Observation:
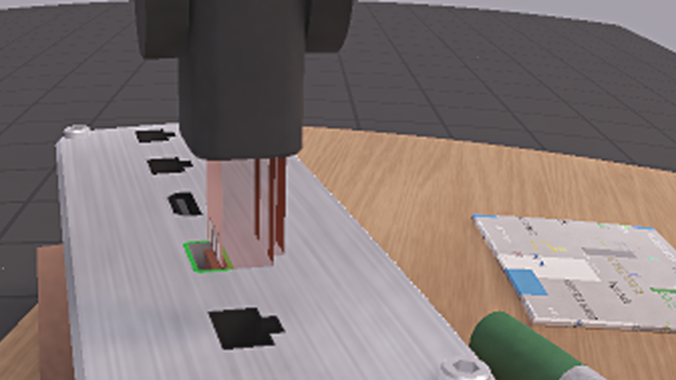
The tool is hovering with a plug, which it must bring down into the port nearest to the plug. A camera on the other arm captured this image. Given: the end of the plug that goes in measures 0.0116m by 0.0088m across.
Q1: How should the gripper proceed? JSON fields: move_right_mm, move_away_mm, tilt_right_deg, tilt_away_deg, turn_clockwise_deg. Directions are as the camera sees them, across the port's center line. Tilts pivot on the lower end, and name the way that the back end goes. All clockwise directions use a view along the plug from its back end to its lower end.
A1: {"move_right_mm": 0.1, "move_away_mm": 0.0, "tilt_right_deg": 0, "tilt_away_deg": 0, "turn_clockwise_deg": 0}
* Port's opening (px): (240, 327)
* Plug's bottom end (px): (239, 252)
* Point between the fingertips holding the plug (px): (237, 51)
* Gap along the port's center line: 11 mm
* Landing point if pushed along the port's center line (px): (239, 327)
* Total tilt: 0°
